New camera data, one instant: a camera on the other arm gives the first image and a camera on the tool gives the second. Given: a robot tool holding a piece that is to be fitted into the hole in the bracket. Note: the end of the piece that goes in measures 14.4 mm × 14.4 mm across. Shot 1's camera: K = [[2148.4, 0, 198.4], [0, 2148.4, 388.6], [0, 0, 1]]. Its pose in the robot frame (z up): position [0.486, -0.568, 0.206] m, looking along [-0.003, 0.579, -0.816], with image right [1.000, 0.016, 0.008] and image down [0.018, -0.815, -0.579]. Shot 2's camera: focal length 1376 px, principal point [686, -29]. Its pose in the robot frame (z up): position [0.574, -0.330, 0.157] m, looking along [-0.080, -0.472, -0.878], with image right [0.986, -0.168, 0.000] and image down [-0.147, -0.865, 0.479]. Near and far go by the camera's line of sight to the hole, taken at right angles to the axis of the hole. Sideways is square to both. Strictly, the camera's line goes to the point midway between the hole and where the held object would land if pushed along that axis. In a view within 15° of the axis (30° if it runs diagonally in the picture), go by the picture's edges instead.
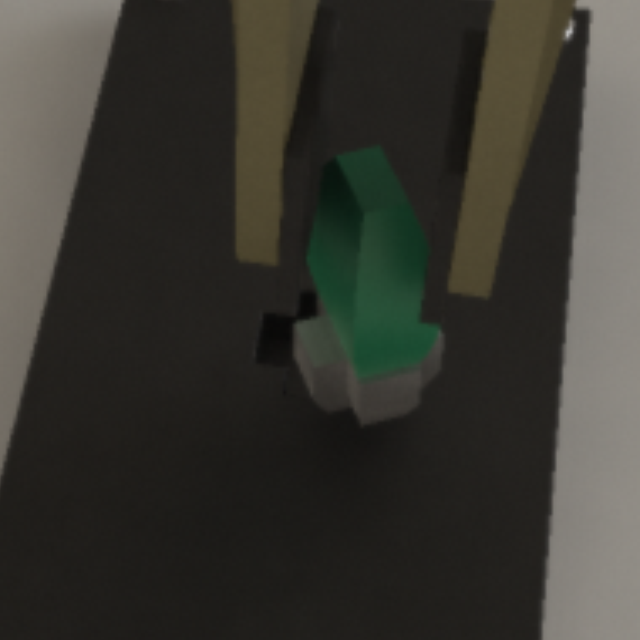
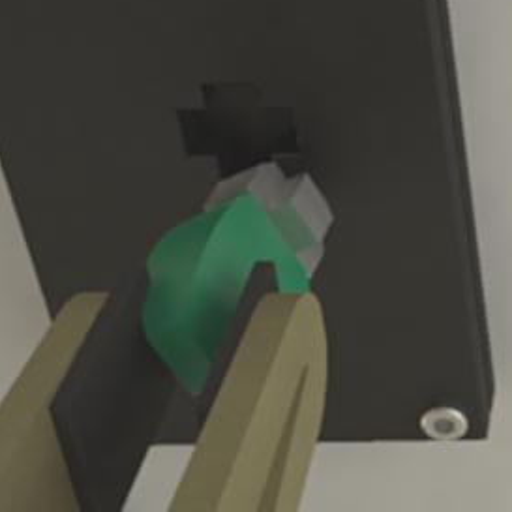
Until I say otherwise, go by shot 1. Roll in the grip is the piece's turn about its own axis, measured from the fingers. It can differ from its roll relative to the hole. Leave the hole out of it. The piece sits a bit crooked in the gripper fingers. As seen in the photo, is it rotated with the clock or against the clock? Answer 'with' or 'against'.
against

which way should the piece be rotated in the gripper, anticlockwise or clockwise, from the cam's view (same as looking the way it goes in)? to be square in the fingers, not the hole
clockwise

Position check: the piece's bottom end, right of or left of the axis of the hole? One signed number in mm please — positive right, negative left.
5.2

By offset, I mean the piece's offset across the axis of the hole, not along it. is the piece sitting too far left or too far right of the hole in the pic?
too far right

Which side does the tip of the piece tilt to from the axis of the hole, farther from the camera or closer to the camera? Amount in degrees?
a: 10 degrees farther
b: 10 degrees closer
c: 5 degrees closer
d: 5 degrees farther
c

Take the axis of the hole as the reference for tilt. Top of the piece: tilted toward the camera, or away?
Away

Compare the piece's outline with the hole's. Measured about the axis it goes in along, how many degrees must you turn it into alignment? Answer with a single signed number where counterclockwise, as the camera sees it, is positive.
-25 degrees

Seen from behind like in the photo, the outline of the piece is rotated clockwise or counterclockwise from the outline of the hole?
counterclockwise

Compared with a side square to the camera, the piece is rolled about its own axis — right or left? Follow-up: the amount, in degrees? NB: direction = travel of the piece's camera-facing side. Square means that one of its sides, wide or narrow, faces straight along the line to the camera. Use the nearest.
20 degrees right

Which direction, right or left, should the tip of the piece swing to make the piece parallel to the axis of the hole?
left

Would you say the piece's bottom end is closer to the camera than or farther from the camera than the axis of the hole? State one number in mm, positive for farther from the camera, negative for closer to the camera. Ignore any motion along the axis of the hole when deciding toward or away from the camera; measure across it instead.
-8.0

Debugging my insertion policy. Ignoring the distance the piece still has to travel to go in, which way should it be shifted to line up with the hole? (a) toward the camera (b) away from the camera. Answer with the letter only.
b
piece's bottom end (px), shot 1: [367, 384]
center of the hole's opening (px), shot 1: [324, 344]
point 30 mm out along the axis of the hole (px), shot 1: [340, 169]
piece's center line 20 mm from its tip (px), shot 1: [370, 256]
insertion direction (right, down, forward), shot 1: [-0.01, 0.58, 0.82]
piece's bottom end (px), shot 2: [281, 201]
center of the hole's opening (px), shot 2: [238, 133]
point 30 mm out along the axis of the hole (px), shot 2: [160, 291]
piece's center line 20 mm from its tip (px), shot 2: [223, 297]
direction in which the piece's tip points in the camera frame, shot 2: [0.07, -0.40, 0.91]
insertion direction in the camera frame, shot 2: [0.00, -0.48, 0.88]
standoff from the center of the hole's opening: 4.3 mm
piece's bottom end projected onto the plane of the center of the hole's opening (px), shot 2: [290, 181]
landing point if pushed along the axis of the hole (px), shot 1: [364, 407]

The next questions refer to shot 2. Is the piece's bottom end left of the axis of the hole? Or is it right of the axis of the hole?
right

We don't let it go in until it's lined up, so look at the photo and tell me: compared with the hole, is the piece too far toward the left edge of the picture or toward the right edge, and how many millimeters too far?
Toward the right edge, 8.6 mm
